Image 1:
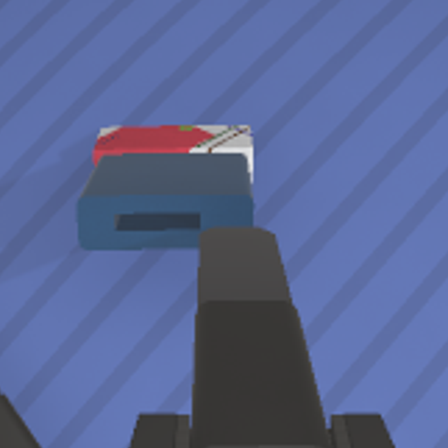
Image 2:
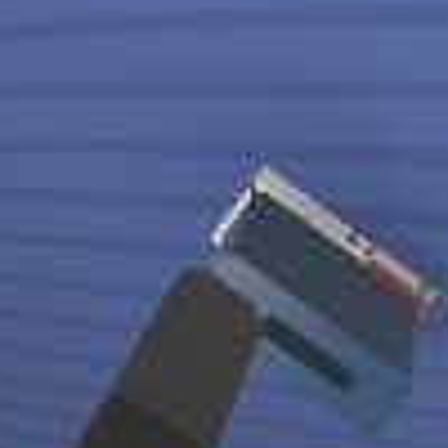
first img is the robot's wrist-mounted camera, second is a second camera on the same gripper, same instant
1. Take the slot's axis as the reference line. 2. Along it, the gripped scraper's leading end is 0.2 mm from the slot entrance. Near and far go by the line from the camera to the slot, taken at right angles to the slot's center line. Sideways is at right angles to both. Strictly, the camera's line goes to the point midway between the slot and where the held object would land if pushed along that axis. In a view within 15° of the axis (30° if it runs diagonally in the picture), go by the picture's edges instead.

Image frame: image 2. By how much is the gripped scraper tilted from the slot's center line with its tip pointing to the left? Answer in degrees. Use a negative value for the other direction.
-1
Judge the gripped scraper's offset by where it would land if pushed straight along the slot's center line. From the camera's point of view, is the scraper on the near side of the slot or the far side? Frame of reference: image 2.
The near side.
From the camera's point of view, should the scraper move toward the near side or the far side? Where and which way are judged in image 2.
Toward the far side.
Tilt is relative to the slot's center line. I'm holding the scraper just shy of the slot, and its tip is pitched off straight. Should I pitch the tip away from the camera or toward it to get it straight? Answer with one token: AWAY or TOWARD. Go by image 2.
AWAY
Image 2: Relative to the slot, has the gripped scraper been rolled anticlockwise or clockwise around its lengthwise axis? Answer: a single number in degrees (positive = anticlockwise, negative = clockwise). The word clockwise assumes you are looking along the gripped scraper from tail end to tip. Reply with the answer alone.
0
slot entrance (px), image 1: (157, 221)
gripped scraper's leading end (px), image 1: (236, 228)
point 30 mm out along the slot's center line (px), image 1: (149, 261)
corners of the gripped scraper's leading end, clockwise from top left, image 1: (213, 226), (258, 226), (258, 229), (213, 229)
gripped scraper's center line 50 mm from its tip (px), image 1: (243, 293)
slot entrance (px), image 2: (308, 353)
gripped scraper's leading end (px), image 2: (228, 287)
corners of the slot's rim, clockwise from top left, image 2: (269, 312), (361, 377), (347, 394), (255, 330)
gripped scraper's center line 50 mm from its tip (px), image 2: (173, 397)
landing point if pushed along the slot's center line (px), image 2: (228, 286)
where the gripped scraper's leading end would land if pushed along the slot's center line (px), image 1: (236, 227)
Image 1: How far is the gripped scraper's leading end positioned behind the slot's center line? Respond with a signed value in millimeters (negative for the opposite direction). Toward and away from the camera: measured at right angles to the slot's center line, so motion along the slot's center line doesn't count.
+0.3
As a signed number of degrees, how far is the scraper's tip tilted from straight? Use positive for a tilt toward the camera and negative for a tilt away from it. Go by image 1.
-3°
